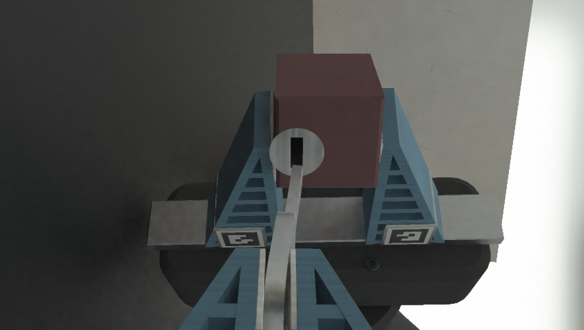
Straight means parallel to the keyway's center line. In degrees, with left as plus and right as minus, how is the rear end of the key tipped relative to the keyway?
+5°
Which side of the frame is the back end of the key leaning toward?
Left
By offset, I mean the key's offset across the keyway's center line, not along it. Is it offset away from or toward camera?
Away
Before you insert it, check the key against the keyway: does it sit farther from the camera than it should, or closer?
Farther
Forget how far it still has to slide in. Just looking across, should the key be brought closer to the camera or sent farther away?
closer
